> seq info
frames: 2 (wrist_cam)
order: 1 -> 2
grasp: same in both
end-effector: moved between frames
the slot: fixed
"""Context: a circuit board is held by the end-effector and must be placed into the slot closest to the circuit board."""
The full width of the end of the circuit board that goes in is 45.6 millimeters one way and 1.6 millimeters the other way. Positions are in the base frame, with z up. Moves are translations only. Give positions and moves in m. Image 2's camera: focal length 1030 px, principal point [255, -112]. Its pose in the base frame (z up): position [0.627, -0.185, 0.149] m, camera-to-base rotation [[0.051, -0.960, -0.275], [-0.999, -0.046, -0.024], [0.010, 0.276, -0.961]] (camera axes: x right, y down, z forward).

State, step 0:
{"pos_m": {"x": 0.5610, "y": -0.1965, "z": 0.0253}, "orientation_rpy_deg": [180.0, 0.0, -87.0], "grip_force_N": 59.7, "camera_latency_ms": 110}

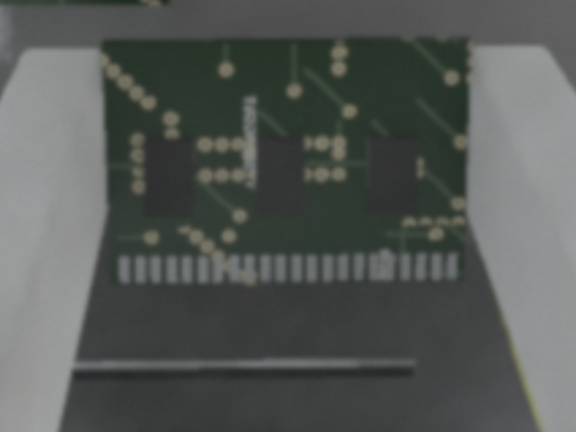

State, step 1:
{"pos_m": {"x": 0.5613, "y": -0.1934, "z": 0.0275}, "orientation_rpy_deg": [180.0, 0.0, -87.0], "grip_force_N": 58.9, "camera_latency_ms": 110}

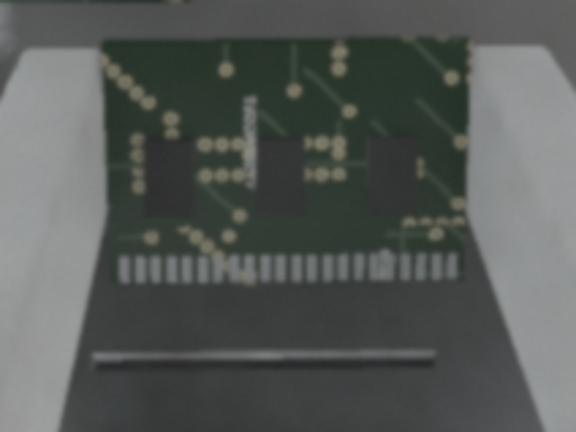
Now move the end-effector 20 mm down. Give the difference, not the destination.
{"x": 0.0000, "y": 0.0000, "z": -0.0200}

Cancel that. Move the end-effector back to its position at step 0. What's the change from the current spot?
{"x": -0.0003, "y": -0.0031, "z": -0.0022}

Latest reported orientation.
[180.0, 0.0, -87.0]
